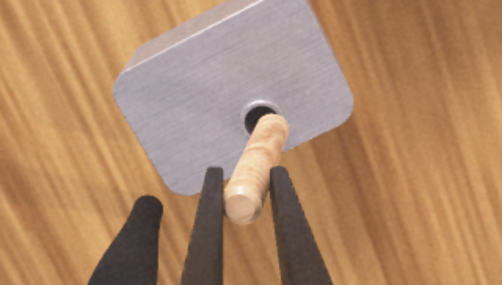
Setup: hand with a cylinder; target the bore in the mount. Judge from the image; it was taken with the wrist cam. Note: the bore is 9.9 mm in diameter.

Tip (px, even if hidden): (273, 128)
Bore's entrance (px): (261, 122)
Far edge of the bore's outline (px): (262, 139)
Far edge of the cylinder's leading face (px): (273, 139)
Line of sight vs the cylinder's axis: 20 deg
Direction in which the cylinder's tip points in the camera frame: [0.17, -0.35, 0.92]
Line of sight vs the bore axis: 18 deg
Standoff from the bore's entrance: 7.7 mm
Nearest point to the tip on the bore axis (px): (261, 131)
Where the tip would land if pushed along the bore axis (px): (272, 119)
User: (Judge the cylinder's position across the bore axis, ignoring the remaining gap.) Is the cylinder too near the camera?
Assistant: Yes
